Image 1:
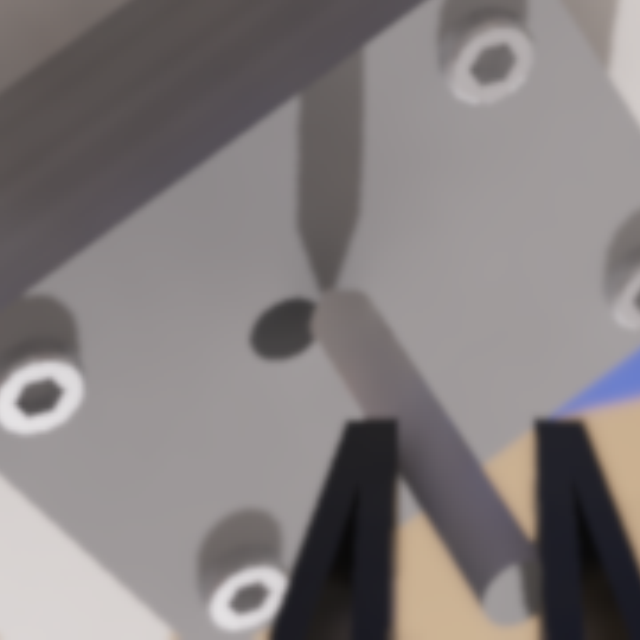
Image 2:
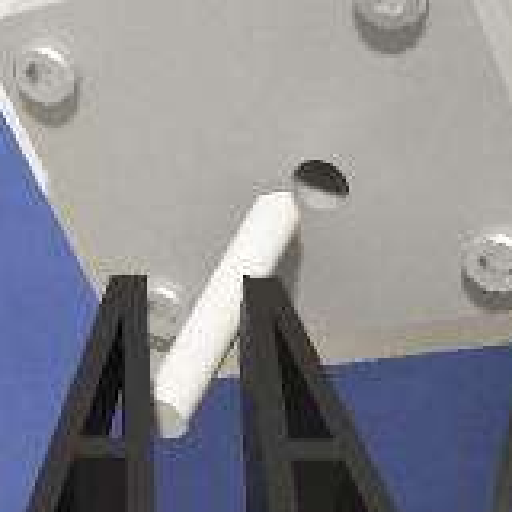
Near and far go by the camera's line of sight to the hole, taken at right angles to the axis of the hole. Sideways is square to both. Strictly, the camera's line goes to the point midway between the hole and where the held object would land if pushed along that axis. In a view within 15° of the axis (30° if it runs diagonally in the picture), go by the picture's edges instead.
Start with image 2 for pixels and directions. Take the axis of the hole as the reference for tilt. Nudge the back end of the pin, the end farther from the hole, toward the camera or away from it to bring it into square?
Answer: Toward the camera

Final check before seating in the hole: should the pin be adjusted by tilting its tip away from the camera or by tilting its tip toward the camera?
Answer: It should be adjusted by tilting its tip 5° away from the camera.

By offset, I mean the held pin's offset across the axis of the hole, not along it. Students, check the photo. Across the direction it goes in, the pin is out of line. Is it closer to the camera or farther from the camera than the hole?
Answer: Farther

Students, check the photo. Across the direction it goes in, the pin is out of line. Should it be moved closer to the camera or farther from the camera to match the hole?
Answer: Closer

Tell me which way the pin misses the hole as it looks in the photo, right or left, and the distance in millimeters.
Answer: Left, 2 millimeters

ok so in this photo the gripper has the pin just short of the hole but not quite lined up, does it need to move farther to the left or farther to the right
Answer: farther to the right
